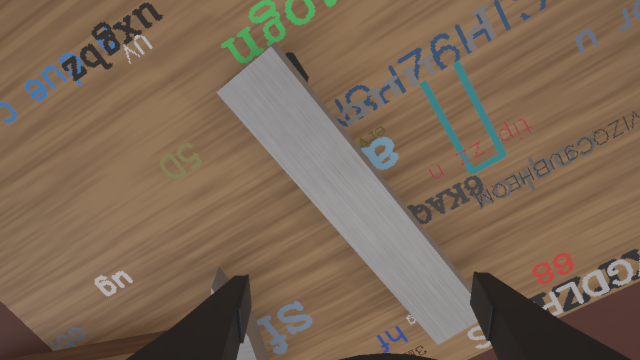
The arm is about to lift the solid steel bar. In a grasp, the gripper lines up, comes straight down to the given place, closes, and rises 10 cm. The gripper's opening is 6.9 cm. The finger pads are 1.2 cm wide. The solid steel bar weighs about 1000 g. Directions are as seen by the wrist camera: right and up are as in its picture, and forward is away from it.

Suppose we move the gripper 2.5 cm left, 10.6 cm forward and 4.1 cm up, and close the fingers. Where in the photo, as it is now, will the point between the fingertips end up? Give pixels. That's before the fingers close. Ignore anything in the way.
(296, 166)

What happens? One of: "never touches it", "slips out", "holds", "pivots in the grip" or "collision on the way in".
collision on the way in

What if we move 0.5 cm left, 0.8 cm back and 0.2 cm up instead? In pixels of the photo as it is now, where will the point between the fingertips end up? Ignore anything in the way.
(345, 290)
